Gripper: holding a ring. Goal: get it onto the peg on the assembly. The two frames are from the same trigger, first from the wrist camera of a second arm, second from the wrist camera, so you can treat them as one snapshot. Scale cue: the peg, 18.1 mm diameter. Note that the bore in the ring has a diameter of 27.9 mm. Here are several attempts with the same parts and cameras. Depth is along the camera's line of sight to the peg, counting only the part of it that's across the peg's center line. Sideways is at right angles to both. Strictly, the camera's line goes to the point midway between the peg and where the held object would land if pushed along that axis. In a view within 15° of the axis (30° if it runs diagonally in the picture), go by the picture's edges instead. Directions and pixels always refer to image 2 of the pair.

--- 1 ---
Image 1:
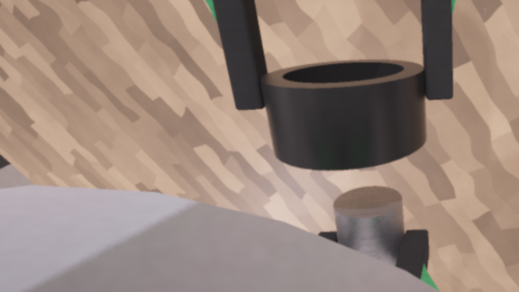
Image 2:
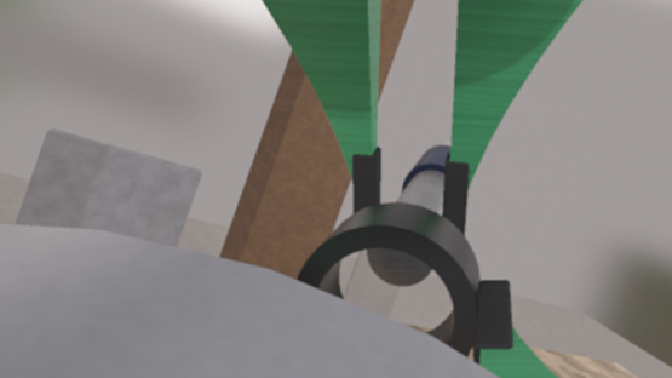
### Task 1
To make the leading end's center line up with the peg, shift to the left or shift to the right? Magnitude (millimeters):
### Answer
2.4 mm left

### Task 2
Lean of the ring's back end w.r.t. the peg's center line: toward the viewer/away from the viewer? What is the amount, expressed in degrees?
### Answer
0 degrees

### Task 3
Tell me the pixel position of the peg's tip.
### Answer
(401, 253)

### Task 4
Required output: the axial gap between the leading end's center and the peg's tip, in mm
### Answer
16.5

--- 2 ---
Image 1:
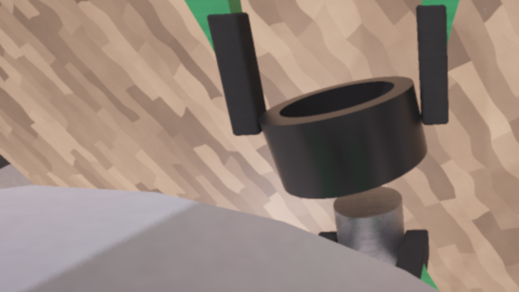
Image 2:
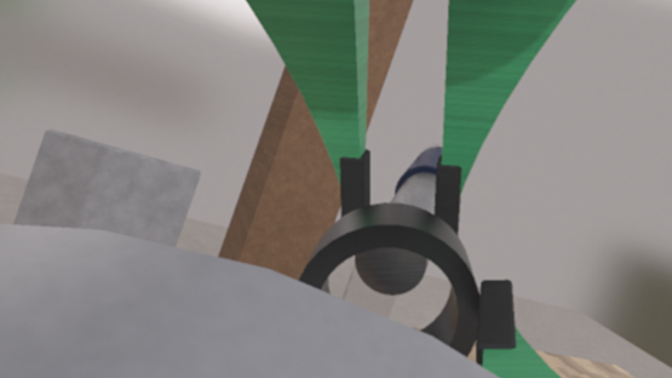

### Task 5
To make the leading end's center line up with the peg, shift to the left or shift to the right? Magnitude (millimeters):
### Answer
2.2 mm left

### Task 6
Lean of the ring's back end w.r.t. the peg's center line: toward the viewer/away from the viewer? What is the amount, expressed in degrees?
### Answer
5 degrees toward

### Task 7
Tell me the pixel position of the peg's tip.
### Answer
(390, 261)

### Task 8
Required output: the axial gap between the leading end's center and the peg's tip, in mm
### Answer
10.5

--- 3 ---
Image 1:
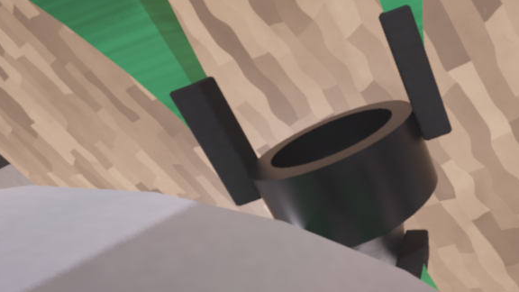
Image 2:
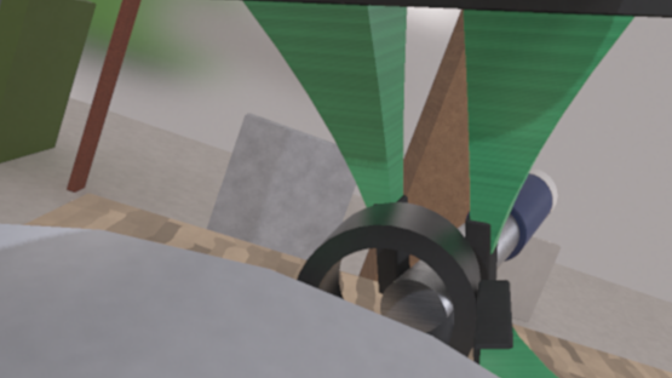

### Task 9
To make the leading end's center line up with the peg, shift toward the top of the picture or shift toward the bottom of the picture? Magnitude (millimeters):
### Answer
8.0 mm down

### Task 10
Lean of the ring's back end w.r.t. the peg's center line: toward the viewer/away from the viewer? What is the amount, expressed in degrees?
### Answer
13 degrees toward

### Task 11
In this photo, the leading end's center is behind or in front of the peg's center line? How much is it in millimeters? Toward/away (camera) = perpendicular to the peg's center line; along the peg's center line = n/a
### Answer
7.4 mm in front

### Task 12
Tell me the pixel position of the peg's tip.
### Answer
(413, 314)

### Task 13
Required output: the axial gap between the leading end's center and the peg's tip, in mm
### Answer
5.5

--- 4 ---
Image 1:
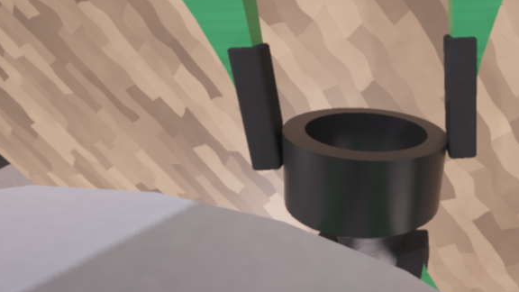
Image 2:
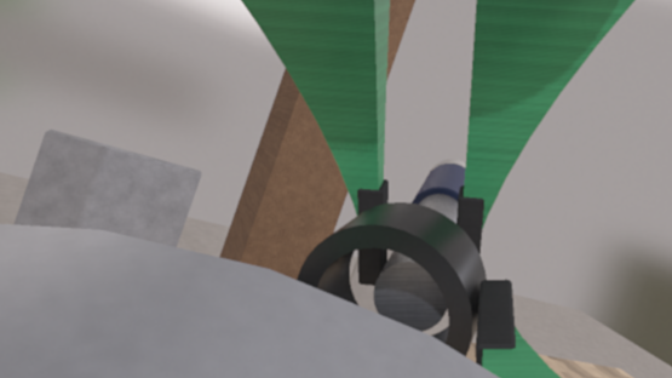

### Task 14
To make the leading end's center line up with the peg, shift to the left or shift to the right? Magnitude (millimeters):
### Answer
2.3 mm right

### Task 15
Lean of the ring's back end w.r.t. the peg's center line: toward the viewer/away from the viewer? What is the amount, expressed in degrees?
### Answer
3 degrees away

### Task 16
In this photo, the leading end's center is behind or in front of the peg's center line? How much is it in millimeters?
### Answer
5.5 mm in front

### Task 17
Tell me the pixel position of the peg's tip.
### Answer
(410, 297)

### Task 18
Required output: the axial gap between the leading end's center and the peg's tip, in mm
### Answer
4.2

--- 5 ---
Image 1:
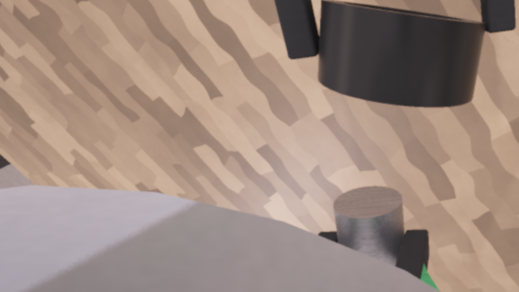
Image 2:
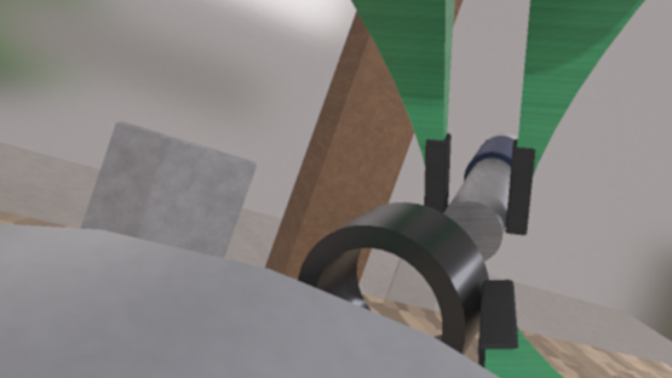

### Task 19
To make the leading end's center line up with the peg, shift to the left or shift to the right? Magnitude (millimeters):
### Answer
7.4 mm right

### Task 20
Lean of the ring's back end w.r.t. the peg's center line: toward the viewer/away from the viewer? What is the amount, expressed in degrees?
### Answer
5 degrees away

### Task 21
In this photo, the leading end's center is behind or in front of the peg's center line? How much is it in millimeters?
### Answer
6.3 mm behind

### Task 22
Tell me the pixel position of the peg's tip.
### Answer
(469, 233)

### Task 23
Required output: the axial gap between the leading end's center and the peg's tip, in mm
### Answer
29.4

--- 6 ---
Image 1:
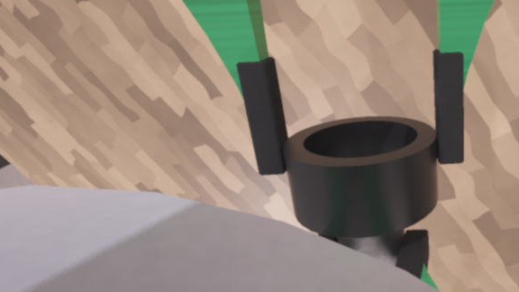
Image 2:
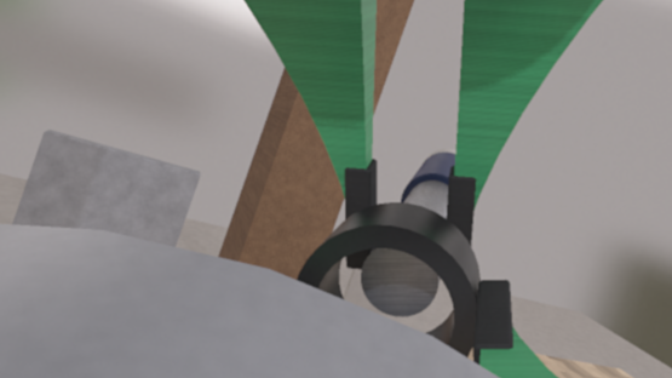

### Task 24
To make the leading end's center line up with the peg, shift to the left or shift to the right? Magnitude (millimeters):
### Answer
0.0 mm

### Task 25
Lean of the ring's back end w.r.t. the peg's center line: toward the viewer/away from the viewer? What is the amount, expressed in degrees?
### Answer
0 degrees

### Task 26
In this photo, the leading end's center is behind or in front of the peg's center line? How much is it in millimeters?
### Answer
0.0 mm

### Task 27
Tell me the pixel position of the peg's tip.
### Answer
(399, 280)

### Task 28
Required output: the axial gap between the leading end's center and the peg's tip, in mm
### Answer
0.3
